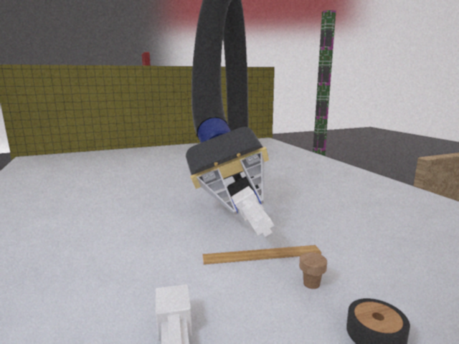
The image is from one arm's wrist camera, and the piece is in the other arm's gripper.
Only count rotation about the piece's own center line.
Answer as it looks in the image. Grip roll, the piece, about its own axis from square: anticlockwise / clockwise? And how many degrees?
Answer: anticlockwise, 10.2°
